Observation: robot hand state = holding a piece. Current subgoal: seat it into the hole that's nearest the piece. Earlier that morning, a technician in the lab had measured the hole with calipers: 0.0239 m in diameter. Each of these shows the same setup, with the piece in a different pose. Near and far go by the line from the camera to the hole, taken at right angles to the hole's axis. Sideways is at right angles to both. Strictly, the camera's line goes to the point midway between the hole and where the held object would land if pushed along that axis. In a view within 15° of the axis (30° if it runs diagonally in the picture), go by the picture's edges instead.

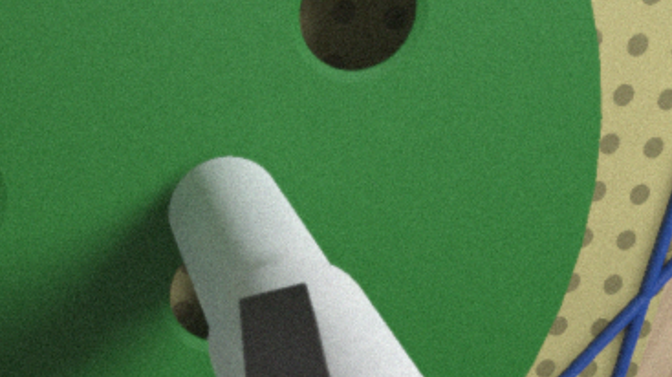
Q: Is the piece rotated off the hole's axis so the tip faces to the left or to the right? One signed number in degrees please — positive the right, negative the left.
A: 2
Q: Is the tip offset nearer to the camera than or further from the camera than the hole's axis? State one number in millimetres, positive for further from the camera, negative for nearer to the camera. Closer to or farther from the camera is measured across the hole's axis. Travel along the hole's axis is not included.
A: -17.5
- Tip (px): (224, 209)
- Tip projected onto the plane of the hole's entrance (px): (223, 207)

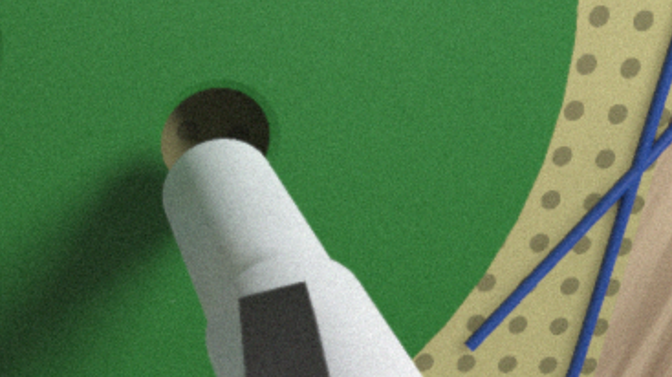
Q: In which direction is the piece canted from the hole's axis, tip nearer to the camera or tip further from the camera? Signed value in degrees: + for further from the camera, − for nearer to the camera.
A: -2
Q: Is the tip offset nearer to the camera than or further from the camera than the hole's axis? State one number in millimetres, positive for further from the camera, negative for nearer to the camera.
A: 0.2
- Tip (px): (218, 191)
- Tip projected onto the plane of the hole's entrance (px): (198, 153)

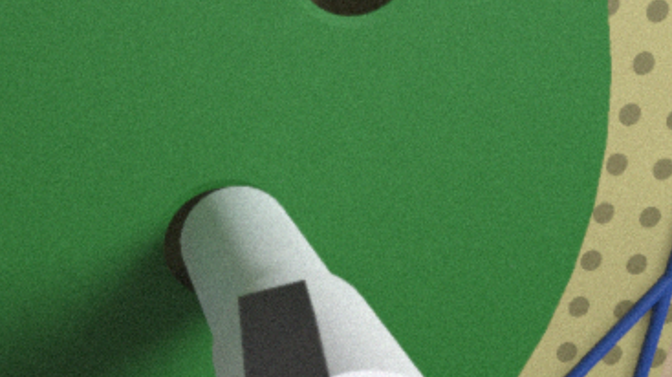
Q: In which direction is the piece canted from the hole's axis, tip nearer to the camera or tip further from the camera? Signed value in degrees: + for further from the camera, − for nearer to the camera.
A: 3
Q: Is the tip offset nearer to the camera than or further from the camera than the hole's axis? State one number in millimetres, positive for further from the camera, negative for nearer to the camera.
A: -0.4
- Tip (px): (236, 240)
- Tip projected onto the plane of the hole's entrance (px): (234, 237)
